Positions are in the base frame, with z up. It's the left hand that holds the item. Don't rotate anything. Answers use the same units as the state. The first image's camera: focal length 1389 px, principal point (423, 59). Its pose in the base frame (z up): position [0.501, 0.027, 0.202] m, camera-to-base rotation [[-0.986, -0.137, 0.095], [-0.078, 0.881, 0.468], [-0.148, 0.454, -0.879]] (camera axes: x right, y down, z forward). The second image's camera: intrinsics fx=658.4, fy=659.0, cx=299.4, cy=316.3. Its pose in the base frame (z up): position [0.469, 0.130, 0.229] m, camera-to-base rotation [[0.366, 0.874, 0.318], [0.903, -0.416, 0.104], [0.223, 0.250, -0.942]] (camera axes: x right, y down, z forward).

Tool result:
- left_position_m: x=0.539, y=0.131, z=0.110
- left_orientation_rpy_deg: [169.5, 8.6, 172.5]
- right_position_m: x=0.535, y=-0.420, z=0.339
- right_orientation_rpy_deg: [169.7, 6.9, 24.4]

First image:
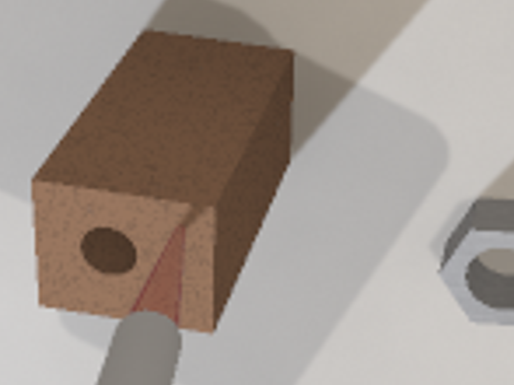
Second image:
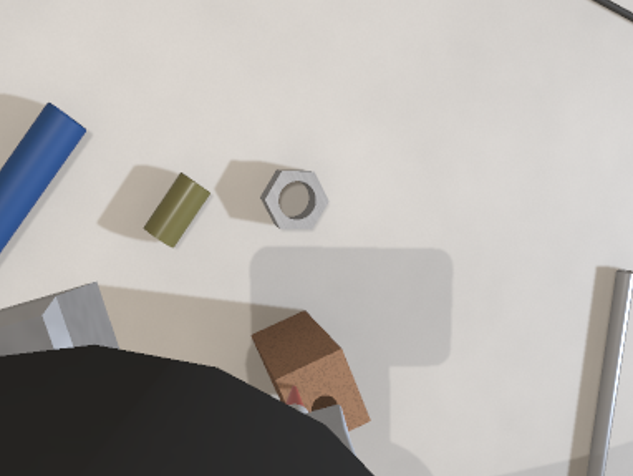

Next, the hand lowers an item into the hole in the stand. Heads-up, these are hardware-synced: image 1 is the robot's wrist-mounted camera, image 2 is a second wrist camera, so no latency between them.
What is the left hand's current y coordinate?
0.131
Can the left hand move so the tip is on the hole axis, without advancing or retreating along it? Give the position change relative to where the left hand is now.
x=0.011, y=0.006, z=0.000
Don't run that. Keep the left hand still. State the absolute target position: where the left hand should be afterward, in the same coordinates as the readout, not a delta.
x=0.539, y=0.131, z=0.110
